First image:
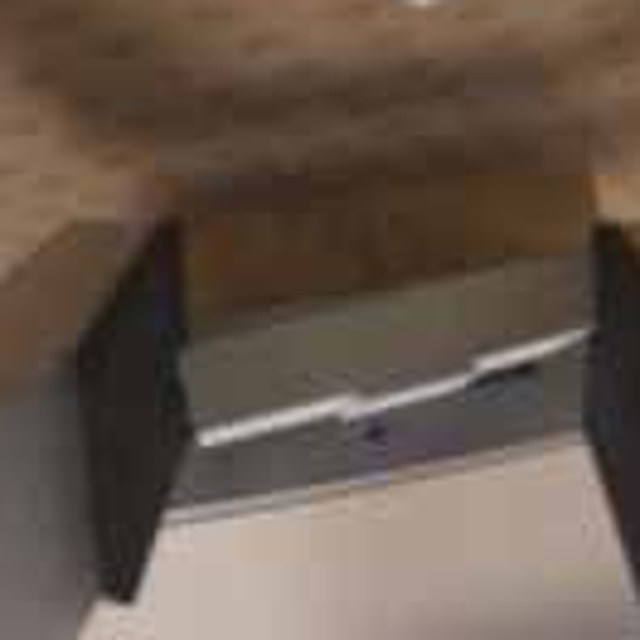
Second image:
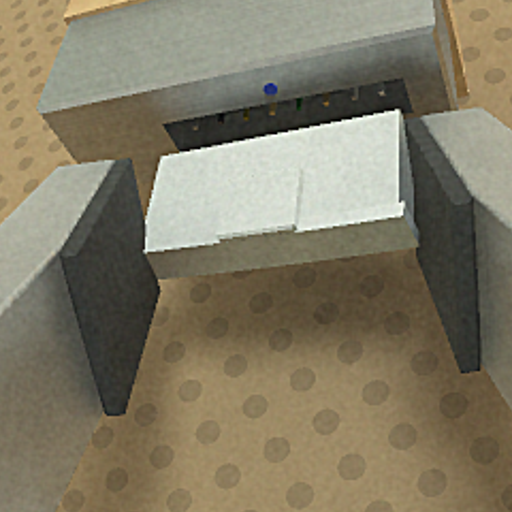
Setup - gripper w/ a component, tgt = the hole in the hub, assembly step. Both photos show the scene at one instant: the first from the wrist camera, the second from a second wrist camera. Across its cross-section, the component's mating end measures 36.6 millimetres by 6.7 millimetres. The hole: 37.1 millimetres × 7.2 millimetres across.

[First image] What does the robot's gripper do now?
Swing the component's back end 2° left and 3° down in the image, pivoting on its leading end. Roll it 5° clockwise, as seen from its back end. Then push it straight in.
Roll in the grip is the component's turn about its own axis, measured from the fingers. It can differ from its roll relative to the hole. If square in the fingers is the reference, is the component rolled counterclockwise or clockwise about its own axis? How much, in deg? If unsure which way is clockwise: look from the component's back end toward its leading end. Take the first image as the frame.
counterclockwise, 17°
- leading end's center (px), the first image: (370, 368)
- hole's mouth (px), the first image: (363, 374)
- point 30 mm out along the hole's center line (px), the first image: (410, 333)
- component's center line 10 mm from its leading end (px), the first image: (388, 351)
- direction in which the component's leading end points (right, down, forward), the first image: [-0.19, 0.32, 0.93]
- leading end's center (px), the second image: (282, 147)
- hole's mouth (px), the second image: (284, 118)
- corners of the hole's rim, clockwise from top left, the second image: (161, 123), (403, 77), (413, 112), (180, 154)
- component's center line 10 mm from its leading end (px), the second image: (275, 205)
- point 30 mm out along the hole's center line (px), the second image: (269, 294)
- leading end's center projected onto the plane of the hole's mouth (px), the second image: (285, 118)
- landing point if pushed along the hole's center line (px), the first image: (362, 374)
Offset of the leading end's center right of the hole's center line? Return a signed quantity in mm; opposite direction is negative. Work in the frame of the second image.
0.0
